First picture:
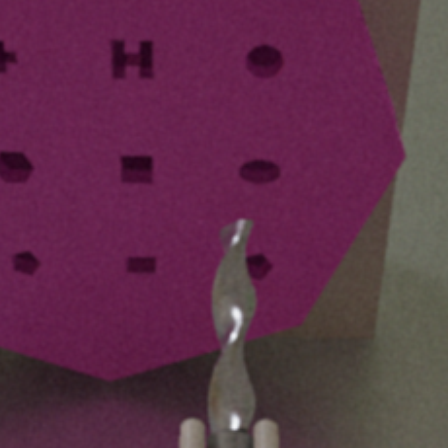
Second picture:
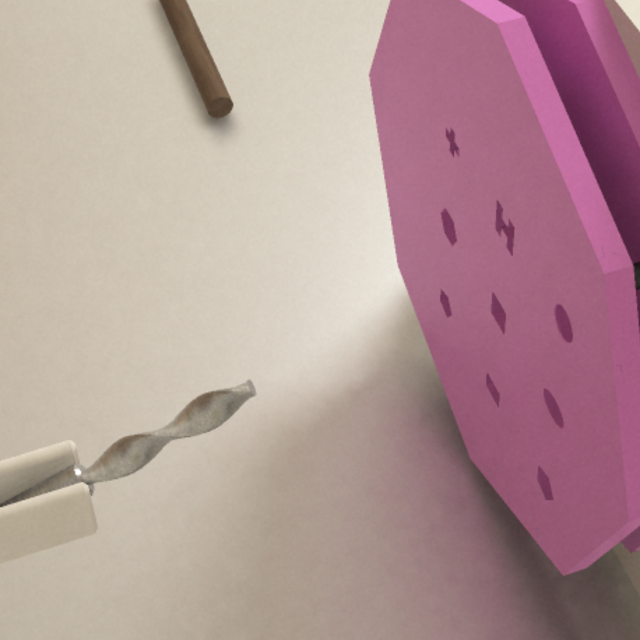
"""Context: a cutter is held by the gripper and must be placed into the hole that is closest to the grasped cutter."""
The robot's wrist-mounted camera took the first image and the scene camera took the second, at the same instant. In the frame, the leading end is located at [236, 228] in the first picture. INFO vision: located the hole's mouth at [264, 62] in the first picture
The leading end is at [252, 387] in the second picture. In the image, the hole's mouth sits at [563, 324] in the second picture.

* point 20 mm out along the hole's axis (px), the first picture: [267, 107]
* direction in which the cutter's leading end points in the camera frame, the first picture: [0.02, -0.86, 0.51]
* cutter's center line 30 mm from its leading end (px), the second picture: [116, 461]
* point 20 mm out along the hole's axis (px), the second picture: [470, 351]
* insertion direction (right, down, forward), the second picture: [0.94, -0.25, 0.22]
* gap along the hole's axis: 63 mm
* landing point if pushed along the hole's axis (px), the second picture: [549, 300]
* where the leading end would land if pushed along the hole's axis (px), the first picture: [235, 59]

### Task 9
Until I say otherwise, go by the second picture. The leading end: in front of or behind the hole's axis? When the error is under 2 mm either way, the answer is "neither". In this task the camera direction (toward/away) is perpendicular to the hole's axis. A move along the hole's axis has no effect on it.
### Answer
behind

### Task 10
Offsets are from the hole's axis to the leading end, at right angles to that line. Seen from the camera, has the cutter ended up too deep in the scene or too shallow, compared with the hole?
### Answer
Too deep

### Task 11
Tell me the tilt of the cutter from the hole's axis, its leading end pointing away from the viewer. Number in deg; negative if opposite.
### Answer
-17.6

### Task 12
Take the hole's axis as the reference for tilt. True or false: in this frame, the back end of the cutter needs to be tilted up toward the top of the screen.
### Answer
True
